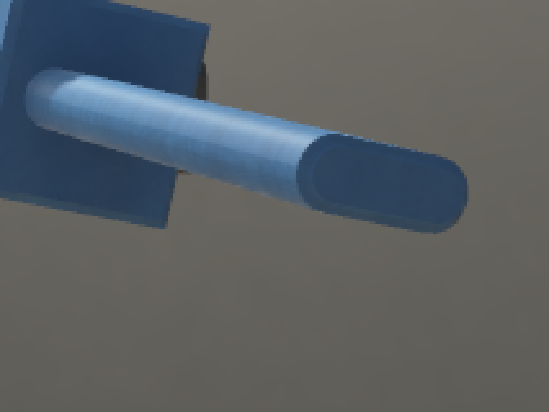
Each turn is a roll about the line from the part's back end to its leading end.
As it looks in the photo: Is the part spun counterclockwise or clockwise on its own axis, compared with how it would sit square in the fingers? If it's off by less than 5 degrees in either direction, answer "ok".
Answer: clockwise

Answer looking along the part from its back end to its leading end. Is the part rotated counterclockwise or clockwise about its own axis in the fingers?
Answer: counterclockwise
